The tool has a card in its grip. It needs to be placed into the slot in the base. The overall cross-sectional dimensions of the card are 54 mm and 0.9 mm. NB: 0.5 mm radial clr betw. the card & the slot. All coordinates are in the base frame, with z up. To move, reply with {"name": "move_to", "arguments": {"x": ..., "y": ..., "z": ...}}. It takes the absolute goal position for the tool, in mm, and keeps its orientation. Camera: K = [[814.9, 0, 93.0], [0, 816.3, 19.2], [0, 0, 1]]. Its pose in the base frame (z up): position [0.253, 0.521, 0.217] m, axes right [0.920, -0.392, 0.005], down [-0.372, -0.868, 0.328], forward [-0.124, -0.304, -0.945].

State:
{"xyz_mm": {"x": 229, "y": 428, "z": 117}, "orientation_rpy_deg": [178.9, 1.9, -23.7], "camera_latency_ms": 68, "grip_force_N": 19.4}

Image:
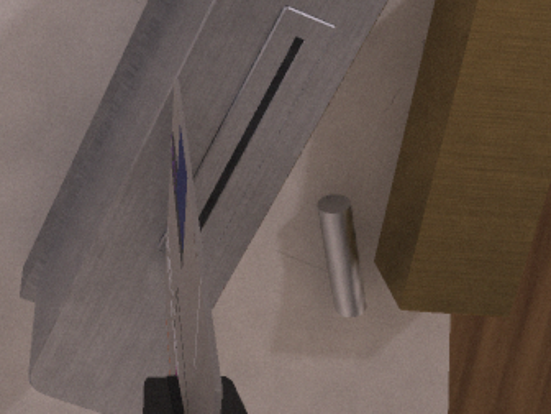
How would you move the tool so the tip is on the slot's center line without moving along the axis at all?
{"name": "move_to", "arguments": {"x": 248, "y": 430, "z": 117}}
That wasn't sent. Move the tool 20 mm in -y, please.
{"name": "move_to", "arguments": {"x": 229, "y": 408, "z": 117}}
